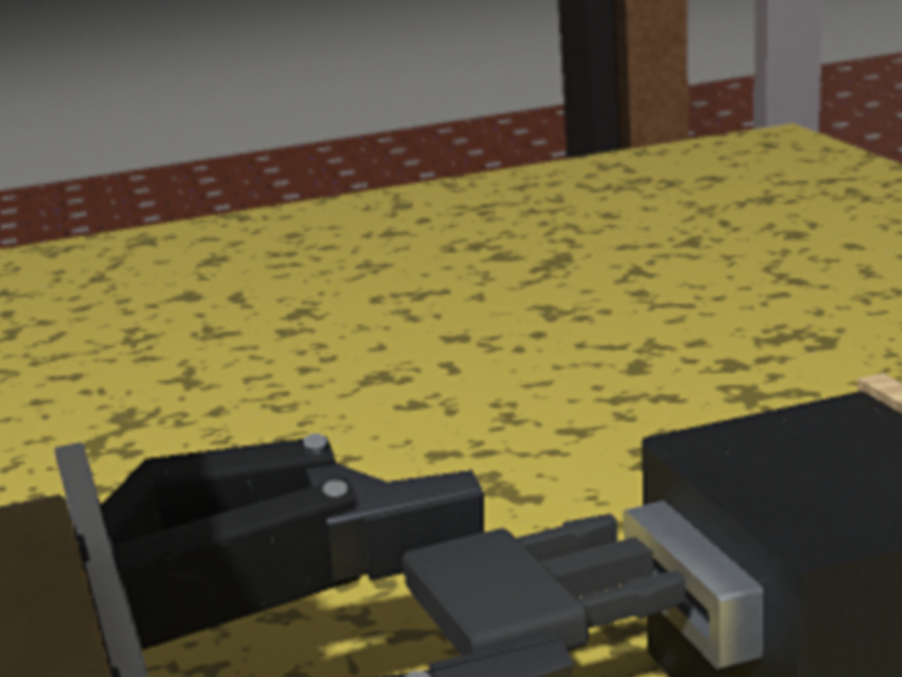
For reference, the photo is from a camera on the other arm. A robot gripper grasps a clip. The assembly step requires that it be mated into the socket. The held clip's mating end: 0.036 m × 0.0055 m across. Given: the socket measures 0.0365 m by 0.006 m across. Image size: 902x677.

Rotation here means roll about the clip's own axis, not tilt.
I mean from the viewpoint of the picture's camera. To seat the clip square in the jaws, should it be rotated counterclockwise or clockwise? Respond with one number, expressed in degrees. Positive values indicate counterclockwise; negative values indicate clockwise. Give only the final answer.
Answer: -16
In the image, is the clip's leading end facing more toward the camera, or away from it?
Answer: away
